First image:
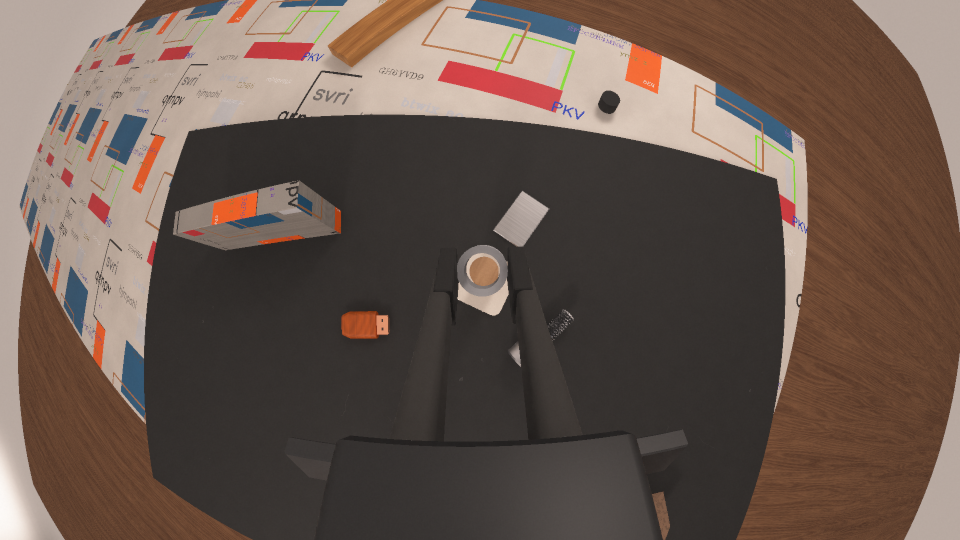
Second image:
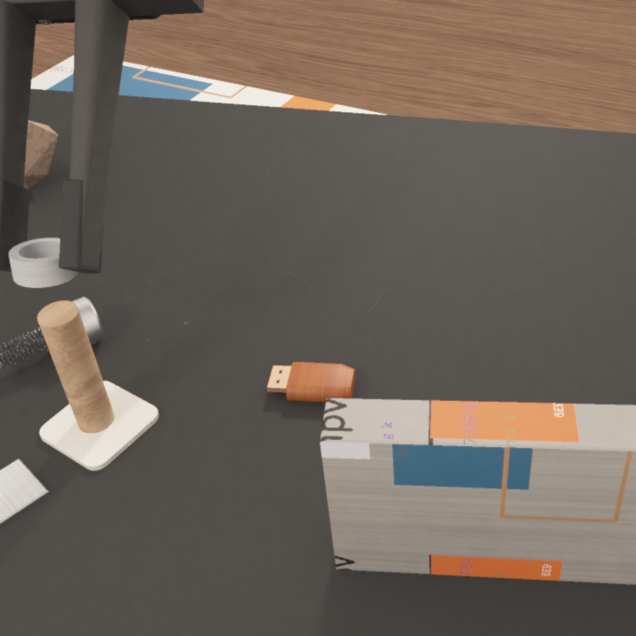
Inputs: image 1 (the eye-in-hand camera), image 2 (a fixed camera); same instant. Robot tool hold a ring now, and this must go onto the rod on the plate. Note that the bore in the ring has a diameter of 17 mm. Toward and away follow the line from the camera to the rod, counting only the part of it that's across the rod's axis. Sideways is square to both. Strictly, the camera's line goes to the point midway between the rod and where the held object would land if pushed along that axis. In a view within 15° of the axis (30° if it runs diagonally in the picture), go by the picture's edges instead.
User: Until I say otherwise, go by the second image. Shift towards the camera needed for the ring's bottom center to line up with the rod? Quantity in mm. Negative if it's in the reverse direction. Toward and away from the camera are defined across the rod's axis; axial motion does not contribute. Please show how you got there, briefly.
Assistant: Bottom at (46, 274), rod at (57, 313)
Gap along the axis ≈ 18.2 mm
Pushed straight on, it lands at (59, 311)
Its miss has a component of 1.8 px away from the camera
Scale that way ≈ 1.49 px/mm
Offset = 1.8 / 1.49 = 1.2 mm
=> 1.2

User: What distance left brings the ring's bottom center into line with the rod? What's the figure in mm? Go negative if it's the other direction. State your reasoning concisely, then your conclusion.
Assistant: Bottom at (46, 274), rod at (57, 313)
Gap along the axis ≈ 18.2 mm
Pushed straight on, it lands at (59, 311)
Its miss has a component of 1.9 px right
Scale that way ≈ 2.62 px/mm
Offset = 1.9 / 2.62 = 0.7 mm
=> 0.7

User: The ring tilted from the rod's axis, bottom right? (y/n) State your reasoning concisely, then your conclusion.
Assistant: Bottom at (46, 274)
10 mm back along its center line: (42, 250)
If it were straight, that would be at (38, 253)
The difference has a component of 4.4 px right
At about 2.75 px/mm, that's 4.4 / 2.75 = 1.6 mm
Its top leans asin(1.6 / 10) = 9° that way, so its bottom points left
=> No

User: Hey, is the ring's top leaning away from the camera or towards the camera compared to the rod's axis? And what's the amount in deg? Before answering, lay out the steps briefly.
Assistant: If it were straight, the ring would be seen about 57° from end-on
It's seen about 67° from end-on
Its top leans 67 - 57 = 10° away from the camera, so its bottom points towards the camera
=> 10 deg away
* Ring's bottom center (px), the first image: (483, 269)
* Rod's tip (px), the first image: (484, 271)
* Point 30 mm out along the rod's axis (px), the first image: (482, 262)
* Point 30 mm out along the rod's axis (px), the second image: (35, 252)
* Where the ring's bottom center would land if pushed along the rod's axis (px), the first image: (484, 273)
